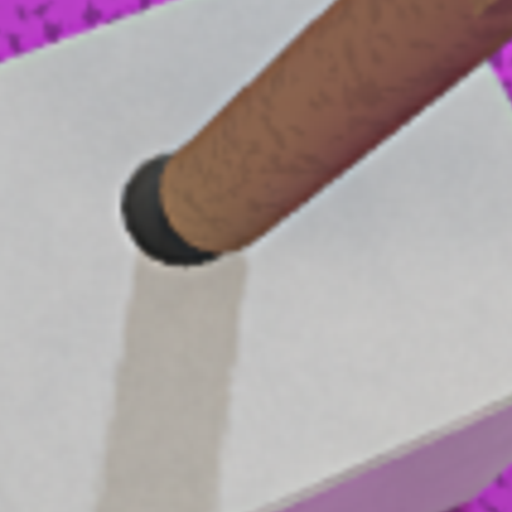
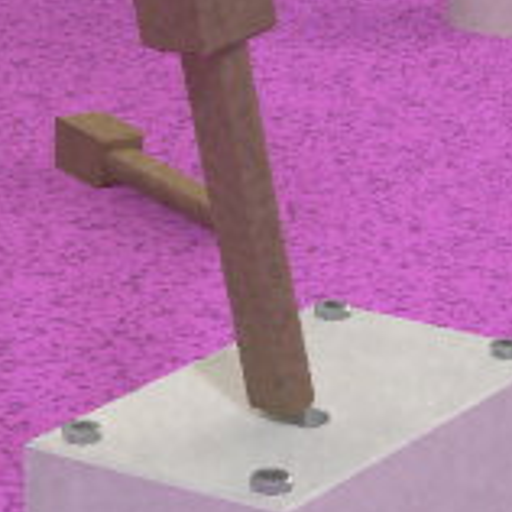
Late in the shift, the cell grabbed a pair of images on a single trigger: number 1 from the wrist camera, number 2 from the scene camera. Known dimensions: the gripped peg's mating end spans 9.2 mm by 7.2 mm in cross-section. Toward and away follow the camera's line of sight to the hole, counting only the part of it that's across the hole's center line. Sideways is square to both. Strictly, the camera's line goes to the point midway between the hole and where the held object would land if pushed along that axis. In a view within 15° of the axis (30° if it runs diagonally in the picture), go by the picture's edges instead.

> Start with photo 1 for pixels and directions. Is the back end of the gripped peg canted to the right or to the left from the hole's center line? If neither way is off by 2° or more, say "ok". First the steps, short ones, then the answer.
Tip at (215, 197)
30 mm back along its center line: (376, 57)
If it were straight, that would be at (284, 29)
The difference has a component of 95.8 px to the right
At about 15.51 px/mm, that's 95.8 / 15.51 = 6.2 mm
Its back end leans asin(6.2 / 30) = 12° that way, so its tip points to the left
Answer: Right

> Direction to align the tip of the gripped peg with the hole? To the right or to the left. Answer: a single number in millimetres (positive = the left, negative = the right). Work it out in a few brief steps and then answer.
Tip at (215, 197), hole at (182, 208)
Gap along the axis ≈ 2.1 mm
Pushed straight in, it lands at (211, 206)
Its miss has a component of 26.7 px to the right
Scale that way ≈ 12.97 px/mm
Offset = 26.7 / 12.97 = 2.1 mm
Answer: 2.1

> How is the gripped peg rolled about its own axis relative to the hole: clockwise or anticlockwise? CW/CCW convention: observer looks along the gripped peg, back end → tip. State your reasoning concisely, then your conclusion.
Across its tip, its midline runs from (206, 145) to (225, 249)
Matched to the hole, that would run from (194, 147) to (237, 246)
So it's rolled about 14° clockwise
Answer: Clockwise

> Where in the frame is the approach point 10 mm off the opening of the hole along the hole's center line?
(200, 160)

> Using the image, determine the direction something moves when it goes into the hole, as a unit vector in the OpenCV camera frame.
[-0.14, 0.51, 0.85]

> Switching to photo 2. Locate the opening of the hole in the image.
(295, 416)

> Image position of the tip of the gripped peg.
(282, 405)

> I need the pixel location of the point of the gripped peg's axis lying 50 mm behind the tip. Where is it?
(215, 61)

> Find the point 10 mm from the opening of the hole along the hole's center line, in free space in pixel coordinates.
(296, 347)

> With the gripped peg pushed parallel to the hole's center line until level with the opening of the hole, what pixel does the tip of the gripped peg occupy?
(281, 420)
